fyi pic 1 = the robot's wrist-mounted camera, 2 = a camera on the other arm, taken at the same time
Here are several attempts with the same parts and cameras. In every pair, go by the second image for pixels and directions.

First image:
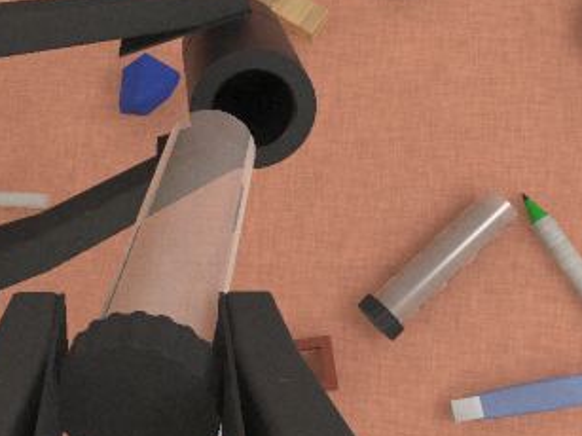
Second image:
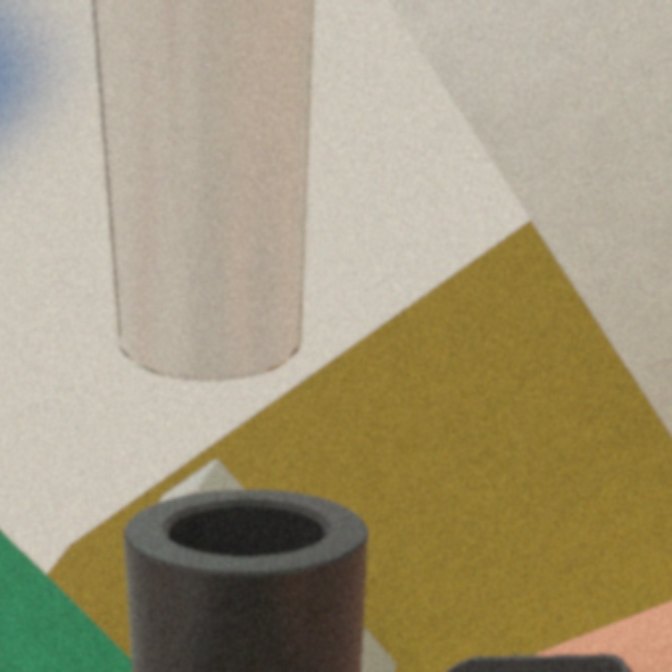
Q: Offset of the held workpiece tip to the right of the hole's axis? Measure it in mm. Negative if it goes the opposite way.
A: -4.1
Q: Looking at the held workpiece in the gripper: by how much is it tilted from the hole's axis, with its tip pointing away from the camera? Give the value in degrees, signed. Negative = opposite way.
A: +12
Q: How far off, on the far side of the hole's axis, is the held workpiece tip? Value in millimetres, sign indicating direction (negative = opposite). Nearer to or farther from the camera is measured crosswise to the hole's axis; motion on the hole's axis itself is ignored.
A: -11.5
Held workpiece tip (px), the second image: (210, 348)
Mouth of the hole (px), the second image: (246, 525)
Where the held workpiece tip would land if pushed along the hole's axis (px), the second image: (214, 557)

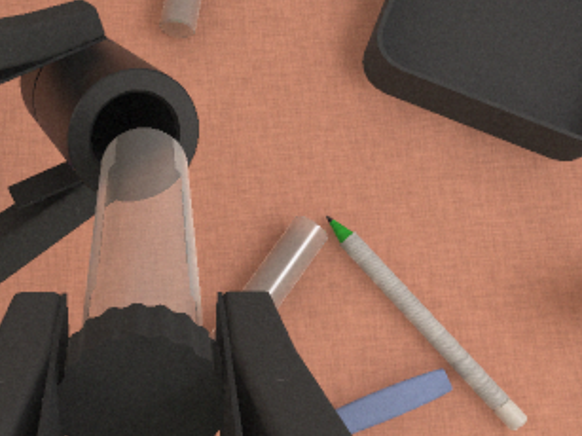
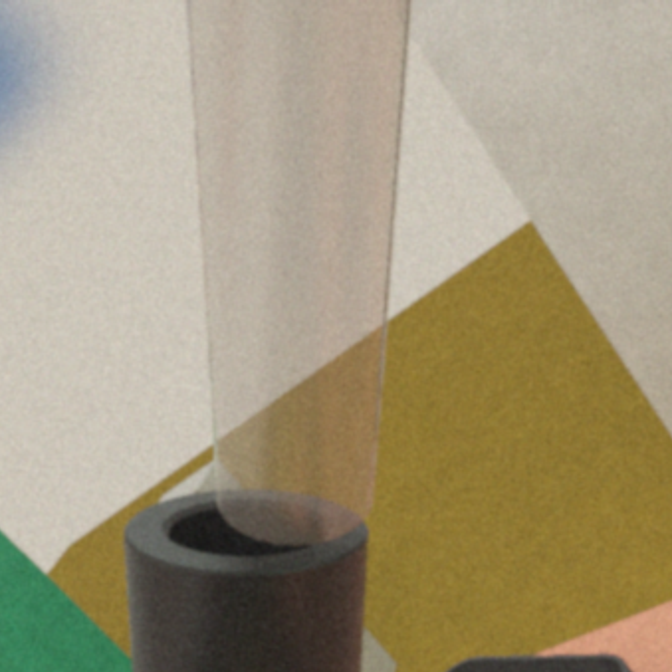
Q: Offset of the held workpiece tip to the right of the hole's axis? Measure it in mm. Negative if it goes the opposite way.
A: +6.4
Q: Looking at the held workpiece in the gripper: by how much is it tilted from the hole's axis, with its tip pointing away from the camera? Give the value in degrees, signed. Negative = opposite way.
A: +18
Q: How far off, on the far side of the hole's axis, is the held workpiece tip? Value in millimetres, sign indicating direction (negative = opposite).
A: -1.0
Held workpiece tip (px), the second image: (294, 501)
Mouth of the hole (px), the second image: (246, 525)
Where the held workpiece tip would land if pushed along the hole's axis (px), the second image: (294, 528)
